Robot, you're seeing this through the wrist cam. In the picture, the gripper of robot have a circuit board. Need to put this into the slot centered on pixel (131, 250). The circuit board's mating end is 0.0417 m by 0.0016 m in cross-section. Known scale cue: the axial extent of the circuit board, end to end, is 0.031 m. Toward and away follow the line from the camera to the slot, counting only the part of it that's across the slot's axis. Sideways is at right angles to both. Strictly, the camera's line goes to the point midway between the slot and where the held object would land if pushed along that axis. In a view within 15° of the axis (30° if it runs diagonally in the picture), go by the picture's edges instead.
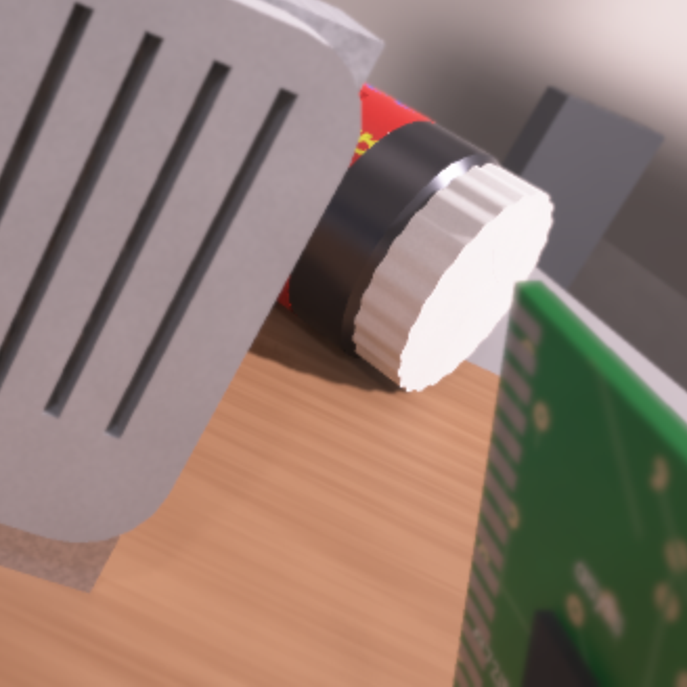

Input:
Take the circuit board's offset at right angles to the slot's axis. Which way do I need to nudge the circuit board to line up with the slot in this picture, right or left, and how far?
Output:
Left, 16.1 mm
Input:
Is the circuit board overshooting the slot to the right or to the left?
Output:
right
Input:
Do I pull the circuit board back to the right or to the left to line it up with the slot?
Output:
left
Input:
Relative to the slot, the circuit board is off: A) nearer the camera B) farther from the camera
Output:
B
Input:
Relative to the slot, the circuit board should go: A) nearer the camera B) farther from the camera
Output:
A
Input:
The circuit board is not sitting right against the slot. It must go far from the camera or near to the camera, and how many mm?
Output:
Near to the camera, by 10.9 mm.
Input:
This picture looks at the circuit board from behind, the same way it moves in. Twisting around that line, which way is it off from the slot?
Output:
Counterclockwise.
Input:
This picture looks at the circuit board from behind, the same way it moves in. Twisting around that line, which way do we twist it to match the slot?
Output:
Clockwise.
